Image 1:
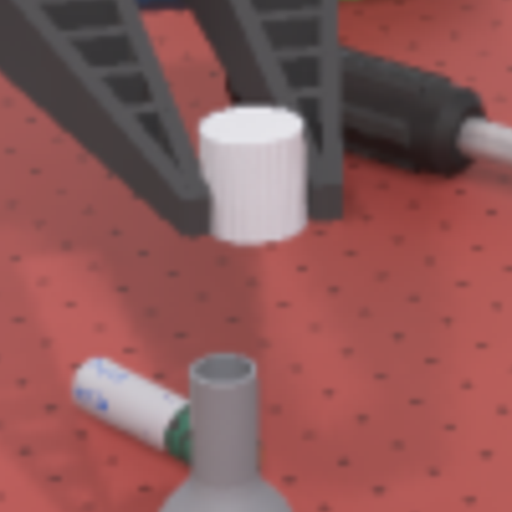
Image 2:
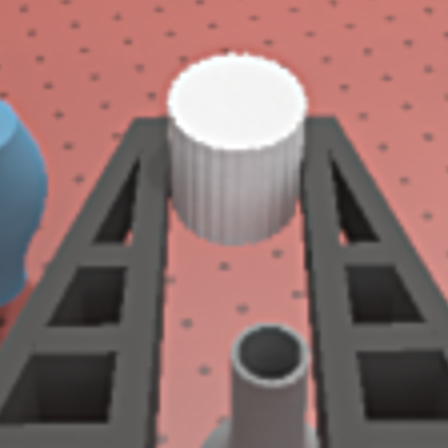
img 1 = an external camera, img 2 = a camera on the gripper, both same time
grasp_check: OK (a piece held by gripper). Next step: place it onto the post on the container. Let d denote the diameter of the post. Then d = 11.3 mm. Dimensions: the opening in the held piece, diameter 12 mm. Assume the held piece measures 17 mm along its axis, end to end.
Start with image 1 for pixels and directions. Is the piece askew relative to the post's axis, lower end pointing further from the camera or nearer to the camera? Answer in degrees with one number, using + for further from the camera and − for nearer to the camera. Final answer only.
-4
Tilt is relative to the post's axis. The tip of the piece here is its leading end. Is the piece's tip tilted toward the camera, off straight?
Yes.
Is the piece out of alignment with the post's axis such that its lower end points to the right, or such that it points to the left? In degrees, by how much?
2 degrees right
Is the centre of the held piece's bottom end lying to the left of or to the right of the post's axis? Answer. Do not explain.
Right
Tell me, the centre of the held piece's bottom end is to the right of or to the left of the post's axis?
Right
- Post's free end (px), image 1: (223, 369)
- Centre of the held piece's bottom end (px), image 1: (255, 223)
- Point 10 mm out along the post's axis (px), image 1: (222, 314)
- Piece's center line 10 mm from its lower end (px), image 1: (252, 165)
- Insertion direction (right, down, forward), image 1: [0.01, 0.96, 0.26]
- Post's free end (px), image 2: (270, 352)
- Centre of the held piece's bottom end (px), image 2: (234, 195)
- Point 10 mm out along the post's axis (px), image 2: (271, 303)
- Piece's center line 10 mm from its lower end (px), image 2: (236, 140)
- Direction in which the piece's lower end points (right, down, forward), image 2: [-0.02, 0.81, 0.58]
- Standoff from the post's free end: 27.1 mm
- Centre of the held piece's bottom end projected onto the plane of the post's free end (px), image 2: (233, 337)
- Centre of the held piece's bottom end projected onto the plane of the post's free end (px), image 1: (257, 372)
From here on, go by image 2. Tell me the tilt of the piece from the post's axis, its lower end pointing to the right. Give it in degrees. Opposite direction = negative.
-1
